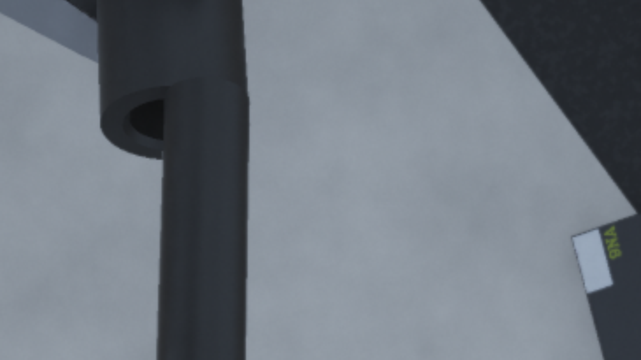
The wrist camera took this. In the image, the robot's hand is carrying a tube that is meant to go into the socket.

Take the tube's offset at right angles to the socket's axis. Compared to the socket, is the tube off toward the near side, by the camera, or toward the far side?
Toward the near side, 9.1 mm.
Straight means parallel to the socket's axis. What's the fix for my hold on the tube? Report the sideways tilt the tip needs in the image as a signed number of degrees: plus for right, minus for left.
-4°
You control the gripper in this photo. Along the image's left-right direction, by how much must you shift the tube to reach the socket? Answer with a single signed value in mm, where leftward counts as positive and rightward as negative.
+5.1 mm
